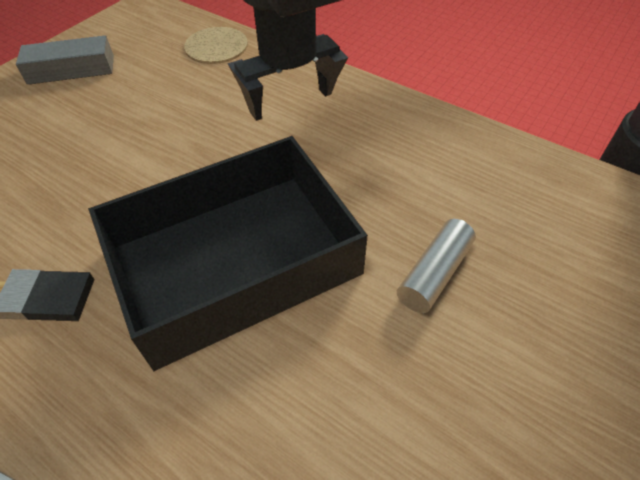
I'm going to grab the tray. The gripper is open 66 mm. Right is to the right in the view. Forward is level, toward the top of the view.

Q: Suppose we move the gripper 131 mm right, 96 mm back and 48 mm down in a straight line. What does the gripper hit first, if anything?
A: Nothing
